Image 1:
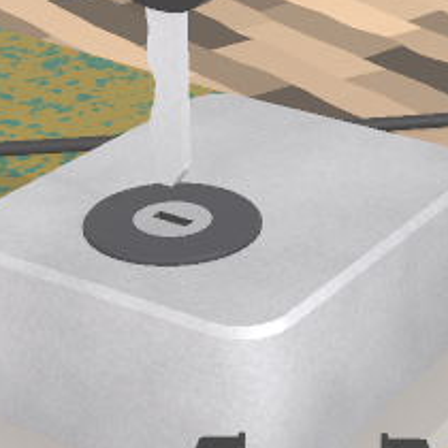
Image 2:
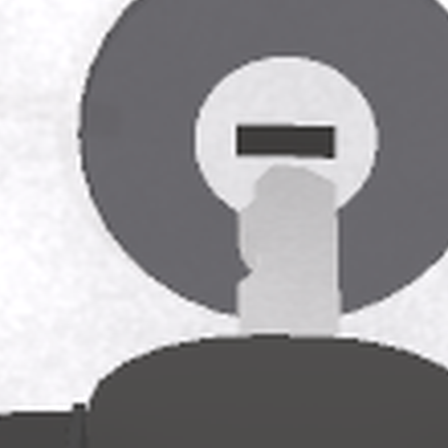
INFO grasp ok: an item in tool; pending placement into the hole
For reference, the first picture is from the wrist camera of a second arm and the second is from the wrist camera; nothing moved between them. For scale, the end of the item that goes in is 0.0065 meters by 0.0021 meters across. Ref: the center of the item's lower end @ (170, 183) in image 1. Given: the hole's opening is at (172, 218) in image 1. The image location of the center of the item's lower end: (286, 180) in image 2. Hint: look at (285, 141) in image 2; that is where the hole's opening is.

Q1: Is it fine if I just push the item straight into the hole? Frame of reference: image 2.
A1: No. Tilt the item's tail end 2.4 deg away from the viewer, pivoting on its tip. Then push it straight in.
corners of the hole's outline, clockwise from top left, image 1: (150, 216), (160, 211), (194, 221), (185, 226)
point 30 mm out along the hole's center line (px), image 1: (163, 36)
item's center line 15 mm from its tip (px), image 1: (167, 90)
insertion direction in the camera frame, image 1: [-0.02, 0.85, 0.53]
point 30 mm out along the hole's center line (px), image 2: (287, 344)
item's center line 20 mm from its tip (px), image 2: (284, 304)
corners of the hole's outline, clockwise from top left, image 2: (236, 124), (335, 125), (335, 157), (236, 156)
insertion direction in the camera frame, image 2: [-0.02, -0.44, 0.90]
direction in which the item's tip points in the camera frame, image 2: [-0.02, -0.41, 0.91]
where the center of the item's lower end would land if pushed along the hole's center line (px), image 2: (286, 142)
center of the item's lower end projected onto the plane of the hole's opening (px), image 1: (172, 219)
